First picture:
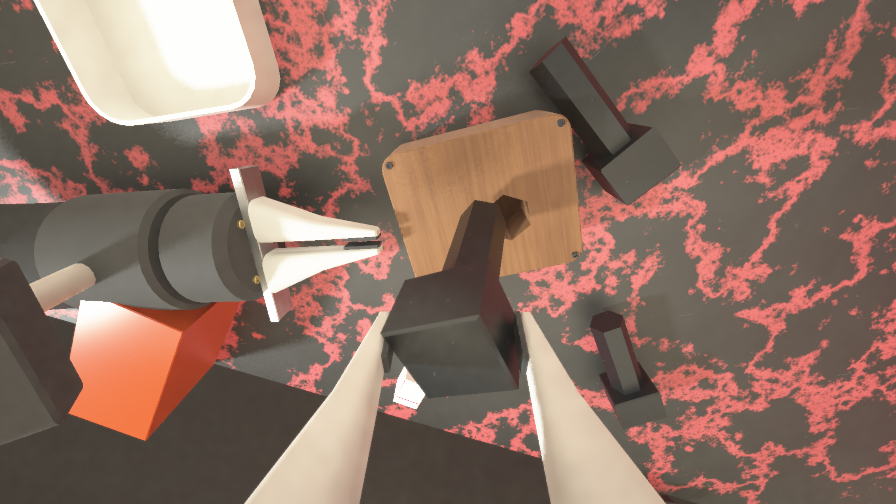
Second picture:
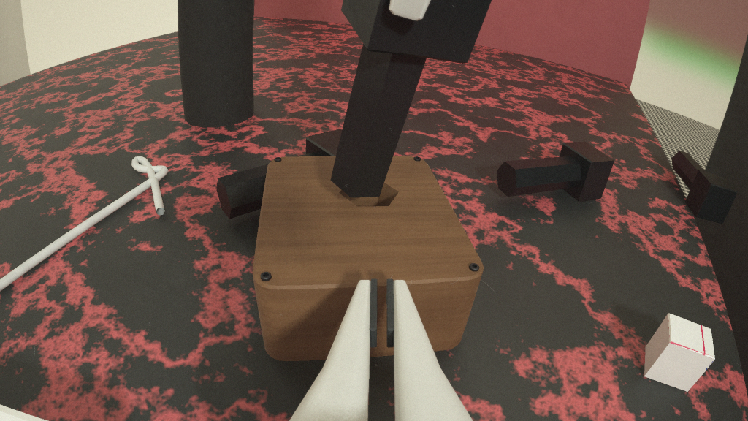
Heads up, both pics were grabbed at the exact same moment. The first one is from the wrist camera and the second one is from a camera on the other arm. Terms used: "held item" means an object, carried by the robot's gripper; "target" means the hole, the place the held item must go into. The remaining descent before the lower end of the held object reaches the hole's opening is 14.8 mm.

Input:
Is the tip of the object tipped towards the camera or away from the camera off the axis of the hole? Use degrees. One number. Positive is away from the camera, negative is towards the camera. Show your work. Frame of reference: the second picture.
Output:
If it were straight, the object would be seen about 62° from end-on
It's seen about 51° from end-on
Its back end leans 62 - 51 = 11° towards the camera, so its tip points away from the camera
So: 11
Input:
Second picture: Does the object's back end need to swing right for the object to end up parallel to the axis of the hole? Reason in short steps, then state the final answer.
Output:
Tip at [358, 179]
50 mm back along its center line: [387, 79]
If it were straight, that would be at [365, 67]
The difference has a component of 22.6 px right
At about 2.64 px/mm, that's 22.6 / 2.64 = 8.6 mm
Its back end leans asin(8.6 / 50) = 10° that way, so its tip points left
So: No
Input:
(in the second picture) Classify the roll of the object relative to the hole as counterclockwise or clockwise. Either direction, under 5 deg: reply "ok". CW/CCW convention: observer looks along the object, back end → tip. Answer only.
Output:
Counterclockwise
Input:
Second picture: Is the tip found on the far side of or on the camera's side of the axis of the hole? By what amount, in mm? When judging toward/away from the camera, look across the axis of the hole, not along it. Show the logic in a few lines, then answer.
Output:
The second picture: tip at [358, 179], hole at [369, 192]
The first picture: tip at [483, 219], hole at [507, 218]
Let g be the gap along the axis, d the offset away from the second picture's camera, and s the offset to the right in the second picture
s ≈ -5.4 mm
In the second picture it looks 5.1 mm out along the axis: 0.87 g + 0.5 d + 0.01 s = 5.1
In the first picture it looks -12.5 mm across the axis (right is positive): 0.94 d - 0.35 s = -12.5
Solving: g = 14.7 mm, d = -15.3 mm
So: Camera's side, 15.3 mm
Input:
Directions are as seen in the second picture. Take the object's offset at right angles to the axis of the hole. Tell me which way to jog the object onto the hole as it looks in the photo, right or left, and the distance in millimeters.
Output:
Right, 5.4 millimeters
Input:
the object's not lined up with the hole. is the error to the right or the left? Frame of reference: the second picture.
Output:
to the left
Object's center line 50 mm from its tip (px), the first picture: [470, 275]
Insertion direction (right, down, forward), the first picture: [0.02, -0.41, 0.91]
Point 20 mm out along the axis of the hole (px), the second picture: [372, 155]
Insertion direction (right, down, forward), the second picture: [-0.07, 0.84, 0.54]
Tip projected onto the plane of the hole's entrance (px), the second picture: [356, 208]
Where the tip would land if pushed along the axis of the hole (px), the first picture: [481, 211]
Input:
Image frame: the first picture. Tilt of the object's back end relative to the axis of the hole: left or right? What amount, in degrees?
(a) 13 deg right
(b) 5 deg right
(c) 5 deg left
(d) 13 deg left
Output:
d
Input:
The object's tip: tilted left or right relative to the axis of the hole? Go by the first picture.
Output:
Right
